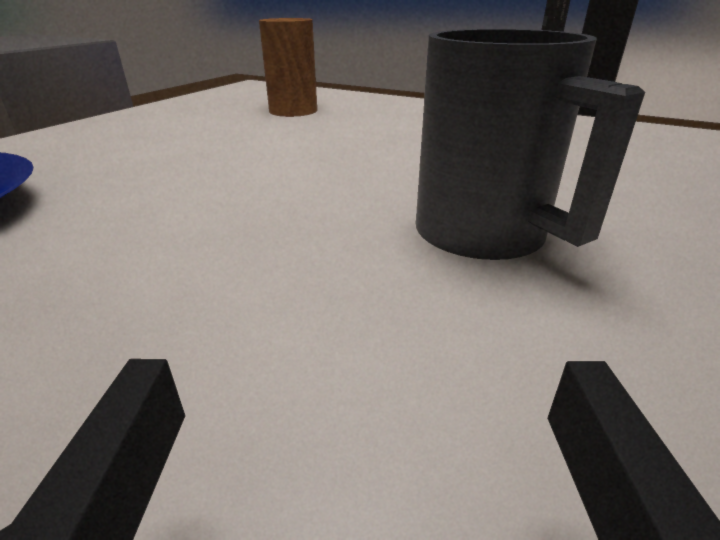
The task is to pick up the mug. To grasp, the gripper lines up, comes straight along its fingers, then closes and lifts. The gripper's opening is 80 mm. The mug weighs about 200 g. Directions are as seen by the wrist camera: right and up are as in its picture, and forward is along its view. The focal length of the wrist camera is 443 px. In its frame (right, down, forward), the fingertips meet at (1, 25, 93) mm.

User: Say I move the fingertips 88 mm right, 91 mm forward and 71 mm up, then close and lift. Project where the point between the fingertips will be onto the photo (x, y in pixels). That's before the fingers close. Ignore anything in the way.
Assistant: (573, 160)

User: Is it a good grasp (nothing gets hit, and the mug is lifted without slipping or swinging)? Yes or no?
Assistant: Yes

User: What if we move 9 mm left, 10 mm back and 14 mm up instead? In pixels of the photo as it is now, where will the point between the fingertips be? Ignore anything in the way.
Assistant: (318, 331)

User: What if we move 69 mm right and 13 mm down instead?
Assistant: (691, 450)

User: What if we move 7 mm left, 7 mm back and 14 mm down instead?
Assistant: (329, 473)

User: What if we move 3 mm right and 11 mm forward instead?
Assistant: (376, 378)

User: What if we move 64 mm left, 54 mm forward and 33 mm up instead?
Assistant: (170, 247)

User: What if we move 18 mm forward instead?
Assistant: (364, 371)

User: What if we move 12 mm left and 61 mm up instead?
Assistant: (309, 103)

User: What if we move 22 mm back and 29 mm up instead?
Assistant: (367, 245)
